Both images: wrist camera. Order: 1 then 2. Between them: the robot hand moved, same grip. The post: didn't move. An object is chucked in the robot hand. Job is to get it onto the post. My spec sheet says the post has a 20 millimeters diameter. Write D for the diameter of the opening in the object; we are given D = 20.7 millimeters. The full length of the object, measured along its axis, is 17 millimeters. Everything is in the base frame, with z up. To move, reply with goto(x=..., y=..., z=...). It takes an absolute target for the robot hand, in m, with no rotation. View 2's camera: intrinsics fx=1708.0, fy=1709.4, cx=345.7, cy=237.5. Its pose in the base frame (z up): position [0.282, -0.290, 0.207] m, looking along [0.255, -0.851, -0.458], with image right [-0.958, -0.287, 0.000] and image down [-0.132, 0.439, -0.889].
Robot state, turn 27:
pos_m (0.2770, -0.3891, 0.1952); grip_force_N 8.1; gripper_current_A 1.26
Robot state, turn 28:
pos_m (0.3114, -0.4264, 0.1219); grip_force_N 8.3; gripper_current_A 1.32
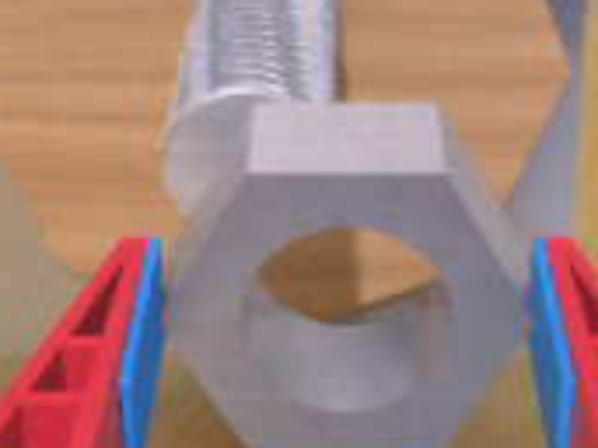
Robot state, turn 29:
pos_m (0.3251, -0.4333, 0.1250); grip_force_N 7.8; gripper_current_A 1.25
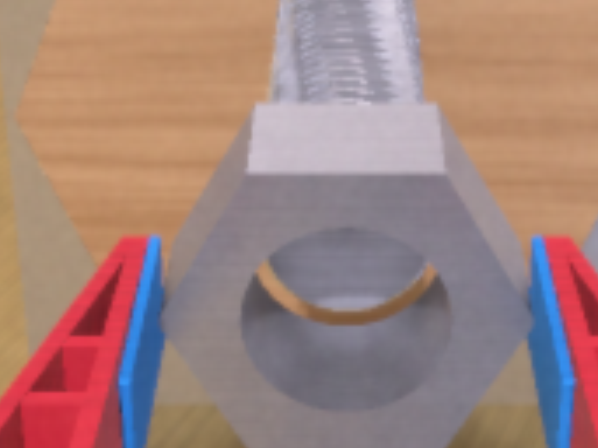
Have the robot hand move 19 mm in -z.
goto(x=0.3251, y=-0.4333, z=0.1060)
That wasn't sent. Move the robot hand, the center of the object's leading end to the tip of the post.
goto(x=0.3256, y=-0.4351, z=0.1247)
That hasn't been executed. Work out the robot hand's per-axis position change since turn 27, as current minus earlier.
(0.0481, -0.0442, -0.0702)
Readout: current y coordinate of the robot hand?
-0.4333
